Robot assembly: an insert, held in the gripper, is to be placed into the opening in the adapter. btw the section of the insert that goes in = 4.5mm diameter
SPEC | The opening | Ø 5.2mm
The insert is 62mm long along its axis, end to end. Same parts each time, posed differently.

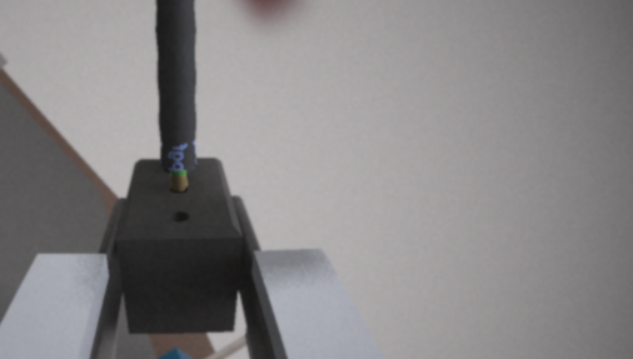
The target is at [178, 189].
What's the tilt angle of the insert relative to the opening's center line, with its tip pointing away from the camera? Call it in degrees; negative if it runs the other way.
0

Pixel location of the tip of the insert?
[178, 188]

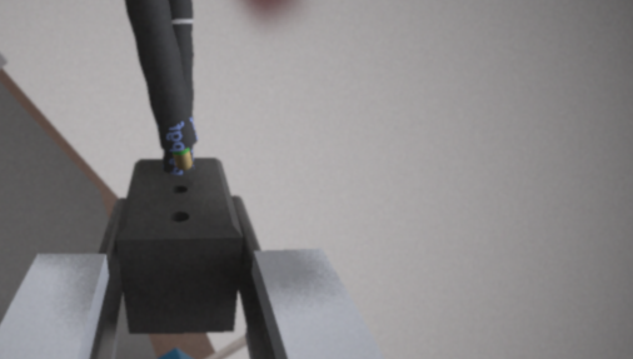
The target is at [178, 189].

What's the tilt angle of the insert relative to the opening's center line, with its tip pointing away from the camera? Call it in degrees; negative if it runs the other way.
+6

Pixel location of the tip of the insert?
[184, 167]

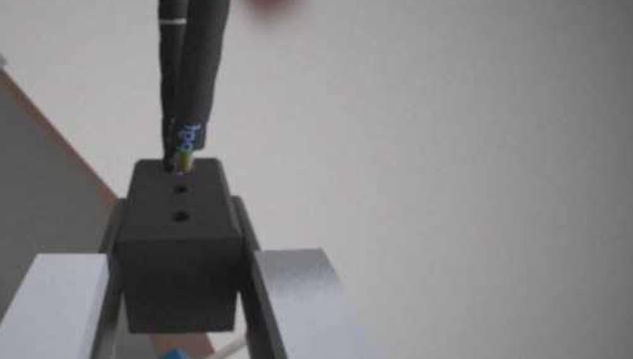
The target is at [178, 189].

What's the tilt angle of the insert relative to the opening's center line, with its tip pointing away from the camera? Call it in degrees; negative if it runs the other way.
+3

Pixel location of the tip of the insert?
[182, 169]

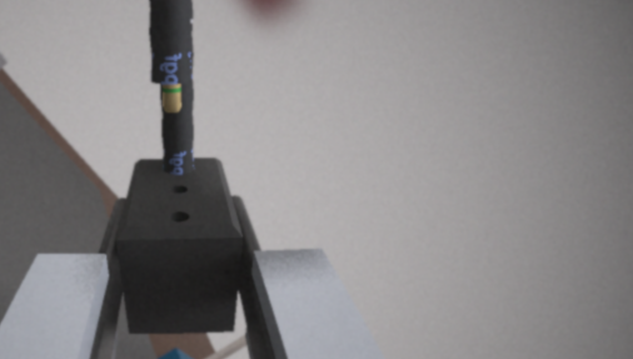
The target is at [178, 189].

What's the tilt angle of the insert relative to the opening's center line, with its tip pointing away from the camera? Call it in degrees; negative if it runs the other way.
+1

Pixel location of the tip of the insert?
[172, 110]

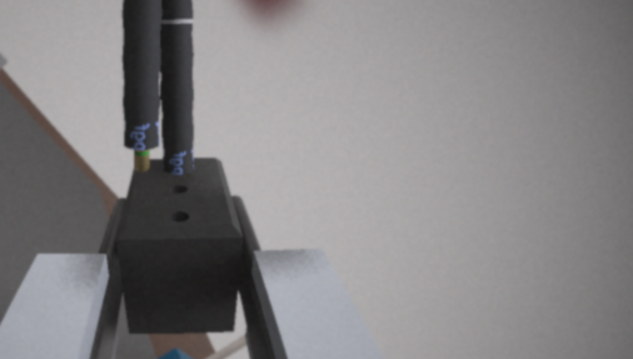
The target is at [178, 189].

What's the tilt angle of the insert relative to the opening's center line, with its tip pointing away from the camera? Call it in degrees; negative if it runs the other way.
+1

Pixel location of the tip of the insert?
[141, 169]

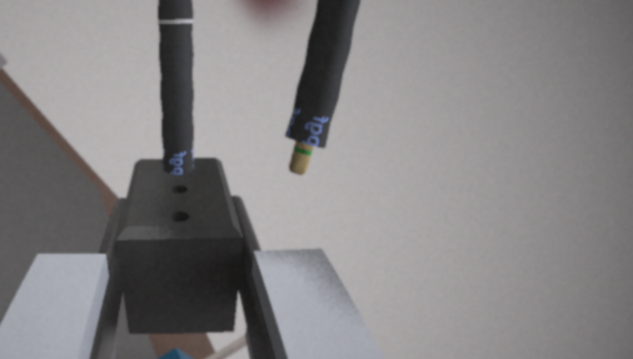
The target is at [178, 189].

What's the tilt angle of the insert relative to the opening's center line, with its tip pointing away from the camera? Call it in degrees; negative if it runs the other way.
-10

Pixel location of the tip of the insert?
[296, 172]

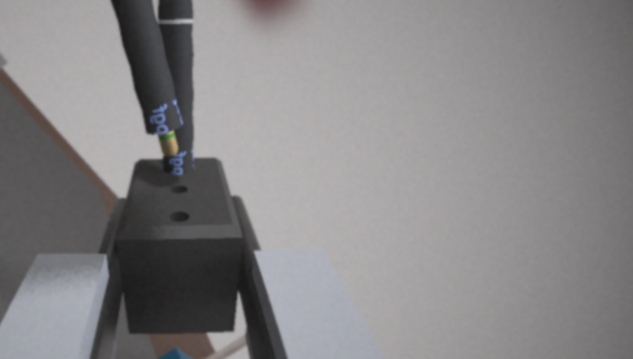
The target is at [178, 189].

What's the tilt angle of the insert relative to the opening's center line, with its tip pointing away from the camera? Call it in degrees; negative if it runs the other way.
+1

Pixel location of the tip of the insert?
[170, 153]

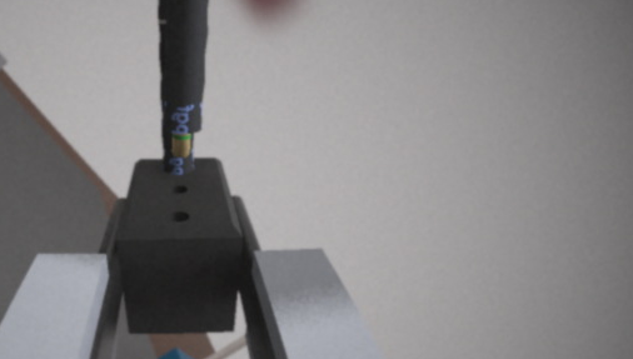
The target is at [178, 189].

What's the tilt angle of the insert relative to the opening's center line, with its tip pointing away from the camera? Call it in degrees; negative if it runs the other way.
+2

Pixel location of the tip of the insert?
[180, 155]
